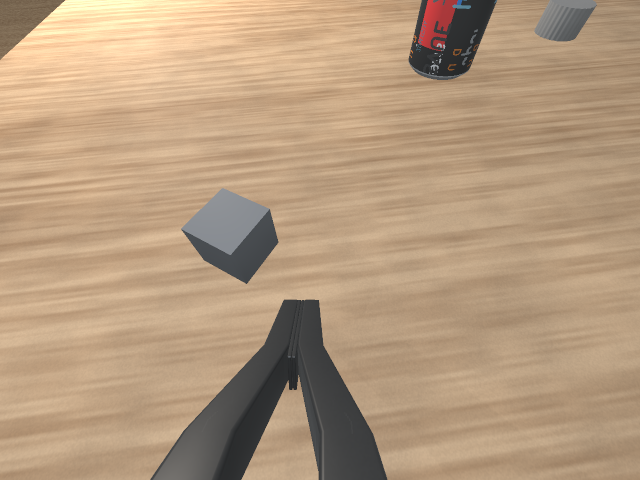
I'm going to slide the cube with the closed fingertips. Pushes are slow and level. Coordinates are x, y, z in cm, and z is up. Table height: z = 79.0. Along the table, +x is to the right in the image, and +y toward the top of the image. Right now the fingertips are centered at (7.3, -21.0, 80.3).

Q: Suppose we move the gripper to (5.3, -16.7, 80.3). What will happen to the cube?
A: It slides, and turns counterclockwise by about 20° (seen from above).
